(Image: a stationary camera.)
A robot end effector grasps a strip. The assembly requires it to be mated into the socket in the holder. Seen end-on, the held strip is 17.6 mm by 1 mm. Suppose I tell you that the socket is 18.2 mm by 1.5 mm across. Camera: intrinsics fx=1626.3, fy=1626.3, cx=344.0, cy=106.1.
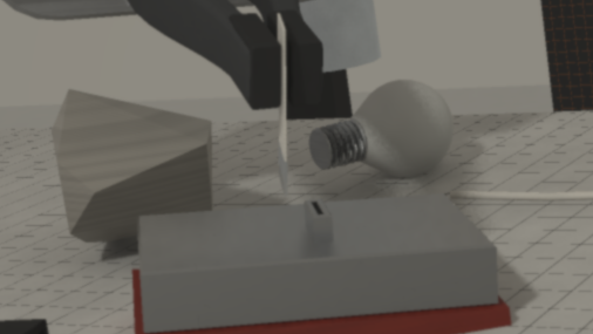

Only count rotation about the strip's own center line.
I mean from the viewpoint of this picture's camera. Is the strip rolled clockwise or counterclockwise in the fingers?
clockwise
